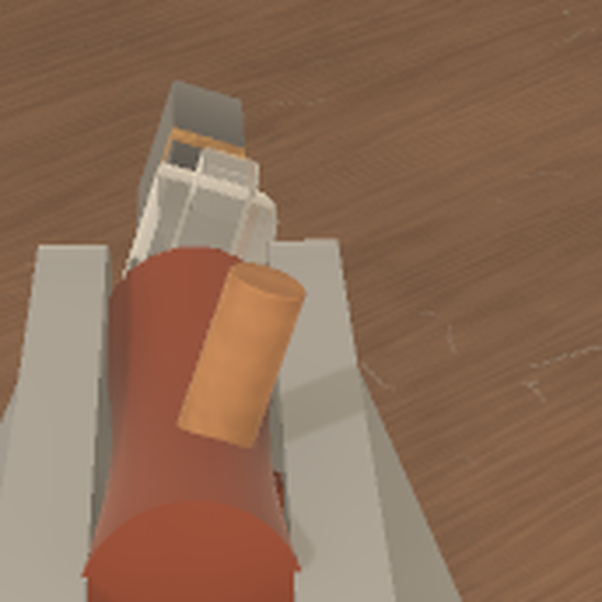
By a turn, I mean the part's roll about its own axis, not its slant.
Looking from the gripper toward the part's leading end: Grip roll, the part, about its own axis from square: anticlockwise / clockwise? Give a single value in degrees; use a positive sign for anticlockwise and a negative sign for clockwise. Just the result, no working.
-19
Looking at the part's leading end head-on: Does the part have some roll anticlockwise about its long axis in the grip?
yes
